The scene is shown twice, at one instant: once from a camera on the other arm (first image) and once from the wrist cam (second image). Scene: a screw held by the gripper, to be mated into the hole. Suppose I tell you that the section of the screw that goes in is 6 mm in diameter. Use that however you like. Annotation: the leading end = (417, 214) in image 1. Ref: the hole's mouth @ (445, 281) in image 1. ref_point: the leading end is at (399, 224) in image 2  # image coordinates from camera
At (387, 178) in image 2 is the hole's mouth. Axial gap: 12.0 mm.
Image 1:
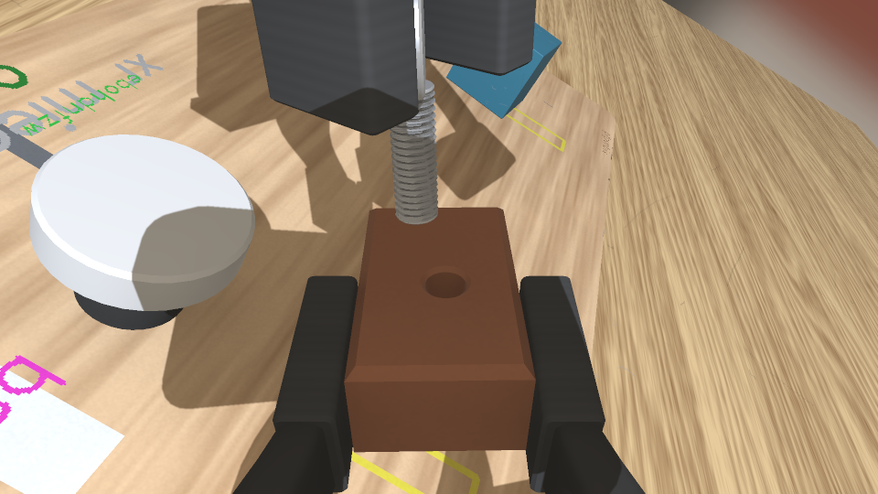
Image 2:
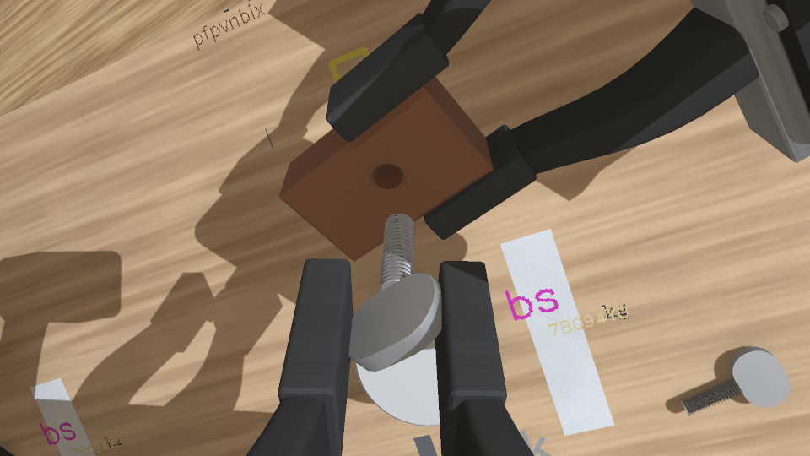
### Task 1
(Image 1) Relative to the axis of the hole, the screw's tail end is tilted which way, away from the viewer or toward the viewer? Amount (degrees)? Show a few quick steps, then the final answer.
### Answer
If it were straight, the screw would be seen about 57° from end-on
It's seen about 60° from end-on
Its tail end leans 60 - 57 = 3° away from the viewer, so its leading end points toward the viewer
Answer: 3° away
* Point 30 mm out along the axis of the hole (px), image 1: (447, 87)
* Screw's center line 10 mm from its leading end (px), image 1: (413, 146)
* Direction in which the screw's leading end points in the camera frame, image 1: [0.02, 0.84, 0.54]
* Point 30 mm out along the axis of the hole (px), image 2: (383, 274)
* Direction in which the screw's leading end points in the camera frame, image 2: [0.03, -0.65, 0.76]
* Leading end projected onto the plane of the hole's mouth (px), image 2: (400, 190)
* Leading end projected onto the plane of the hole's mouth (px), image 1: (418, 281)
